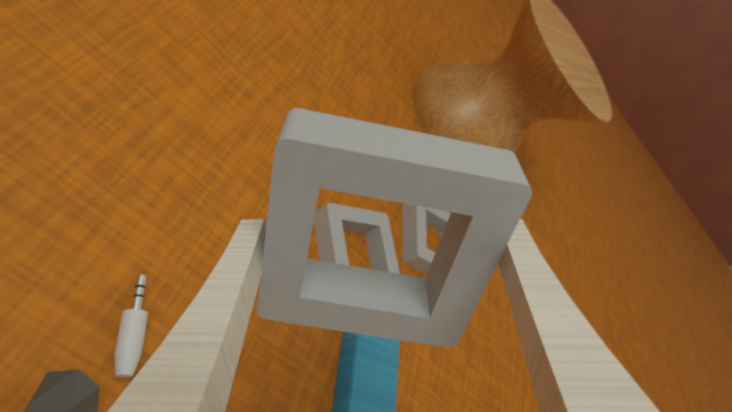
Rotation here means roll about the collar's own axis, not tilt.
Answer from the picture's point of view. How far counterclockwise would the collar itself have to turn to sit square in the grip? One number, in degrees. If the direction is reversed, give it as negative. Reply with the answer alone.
12.9

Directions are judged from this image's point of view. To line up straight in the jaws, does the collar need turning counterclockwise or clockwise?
Counterclockwise

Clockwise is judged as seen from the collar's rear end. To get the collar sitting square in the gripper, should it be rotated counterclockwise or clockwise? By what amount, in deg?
Counterclockwise, 12.9°
